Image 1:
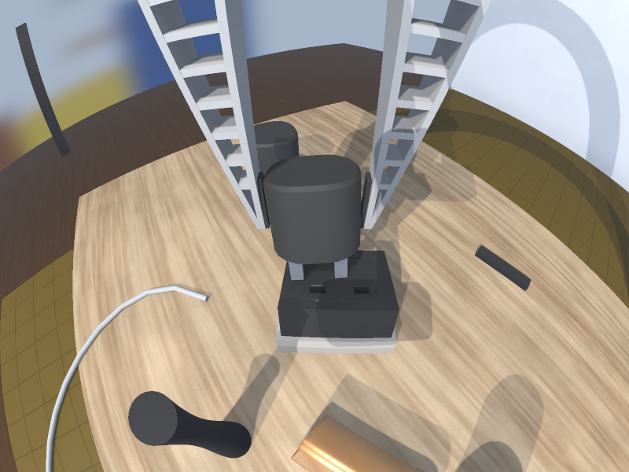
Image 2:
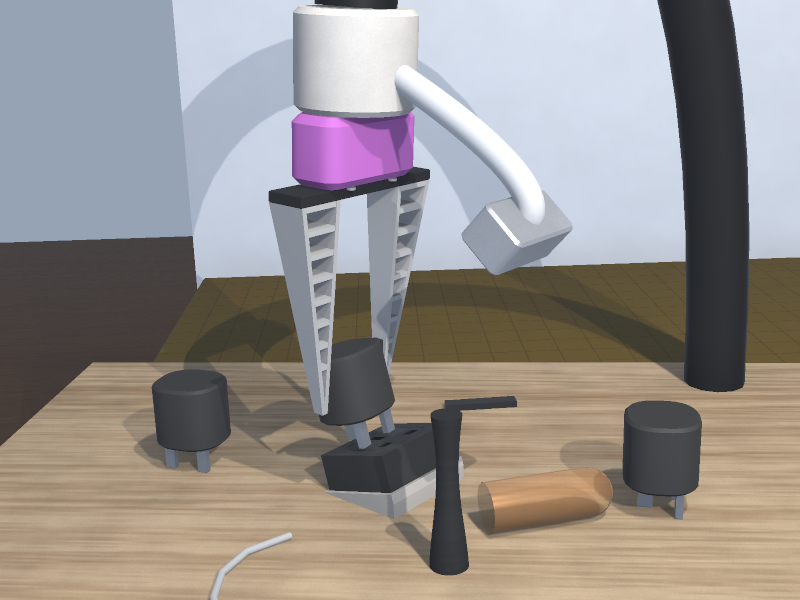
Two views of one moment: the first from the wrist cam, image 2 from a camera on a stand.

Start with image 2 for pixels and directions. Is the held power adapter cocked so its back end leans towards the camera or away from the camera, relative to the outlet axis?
Towards
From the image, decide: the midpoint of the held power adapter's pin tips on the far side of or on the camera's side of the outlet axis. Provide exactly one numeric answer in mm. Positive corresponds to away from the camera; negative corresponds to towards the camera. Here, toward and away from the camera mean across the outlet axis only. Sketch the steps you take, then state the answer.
Image 2: tip at (365, 438), outlet at (386, 438)
Image 1: tip at (319, 264), outlet at (339, 277)
Let g be the gap along the axis, d the offset away from image 2's camera, and s the offset to the right in image 2
s ≈ -11.9 mm
In image 2 it looks 2.6 mm out along the axis: 0.97 g + 0.23 d = 2.6
In image 1 it looks -11.3 mm across the axis (right is positive): 0.64 d + 0.77 s = -11.3
Solving: g = 3.5 mm, d = -3.3 mm
Answer: -3.3
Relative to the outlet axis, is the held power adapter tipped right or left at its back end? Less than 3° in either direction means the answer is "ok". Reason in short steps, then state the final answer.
Tip at (365, 438)
50 mm back along its center line: (343, 356)
If it were straight, that would be at (345, 354)
The difference has a component of 1.5 px left
At about 1.77 px/mm, that's 1.5 / 1.77 = 0.8 mm
Its back end leans asin(0.8 / 50) = 1° that way, so its tip points right
Answer: ok
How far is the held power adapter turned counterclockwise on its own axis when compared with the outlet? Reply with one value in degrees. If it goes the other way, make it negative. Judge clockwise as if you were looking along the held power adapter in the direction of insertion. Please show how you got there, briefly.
Across its tip, its midline runs from (350, 438) to (380, 439)
Matched to the outlet, that would run from (351, 438) to (379, 439)
So it's rolled about 2° counterclockwise
Answer: 2
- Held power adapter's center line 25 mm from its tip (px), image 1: (316, 225)
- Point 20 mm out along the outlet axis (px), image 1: (341, 245)
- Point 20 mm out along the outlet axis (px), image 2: (378, 405)
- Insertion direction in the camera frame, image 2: [0.23, 0.97, 0.10]
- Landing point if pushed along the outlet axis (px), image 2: (366, 444)
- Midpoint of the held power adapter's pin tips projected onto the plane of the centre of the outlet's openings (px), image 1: (319, 269)
